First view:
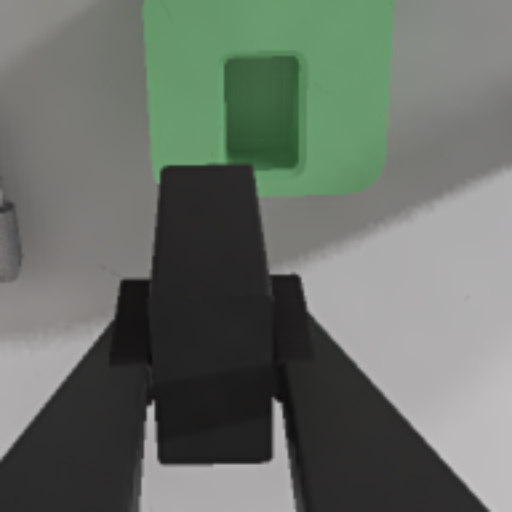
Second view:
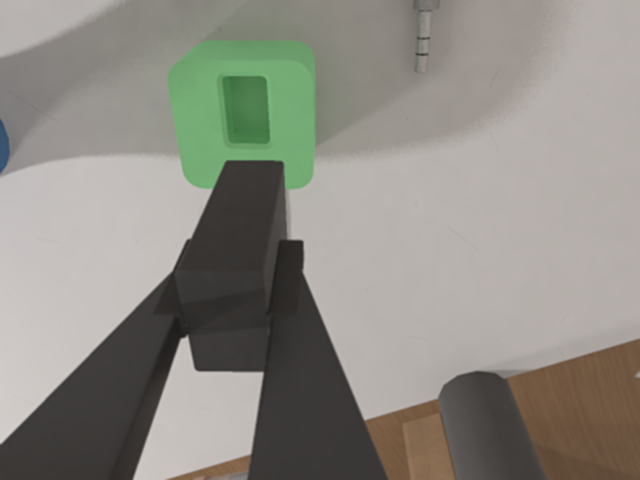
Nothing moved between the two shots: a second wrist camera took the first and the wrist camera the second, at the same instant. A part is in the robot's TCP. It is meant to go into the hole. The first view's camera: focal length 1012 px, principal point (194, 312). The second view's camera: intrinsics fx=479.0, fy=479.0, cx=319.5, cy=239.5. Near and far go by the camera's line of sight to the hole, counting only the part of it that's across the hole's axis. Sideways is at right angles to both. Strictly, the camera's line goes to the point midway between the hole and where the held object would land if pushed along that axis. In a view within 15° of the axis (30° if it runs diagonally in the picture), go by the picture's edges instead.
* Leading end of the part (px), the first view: (209, 235)
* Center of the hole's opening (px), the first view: (262, 117)
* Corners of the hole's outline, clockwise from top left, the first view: (223, 60), (300, 57), (298, 171), (226, 173)
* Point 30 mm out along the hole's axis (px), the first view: (269, 153)
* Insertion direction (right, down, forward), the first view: [0.00, -0.46, 0.89]
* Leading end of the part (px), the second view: (257, 203)
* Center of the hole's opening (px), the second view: (246, 112)
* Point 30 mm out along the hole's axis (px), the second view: (235, 136)
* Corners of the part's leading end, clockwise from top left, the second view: (223, 159), (284, 160), (287, 243), (233, 243)
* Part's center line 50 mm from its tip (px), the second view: (230, 309)
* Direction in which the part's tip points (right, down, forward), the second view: [0.01, -0.54, 0.84]
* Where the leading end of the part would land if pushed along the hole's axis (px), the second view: (279, 116)
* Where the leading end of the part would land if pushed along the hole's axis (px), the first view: (205, 112)

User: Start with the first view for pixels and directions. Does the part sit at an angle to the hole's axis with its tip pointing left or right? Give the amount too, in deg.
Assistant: 0°

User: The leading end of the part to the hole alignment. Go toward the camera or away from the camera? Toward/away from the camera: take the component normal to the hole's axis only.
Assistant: Away

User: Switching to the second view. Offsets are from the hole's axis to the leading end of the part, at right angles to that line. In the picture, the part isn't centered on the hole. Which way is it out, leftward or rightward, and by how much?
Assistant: Rightward, 15 mm
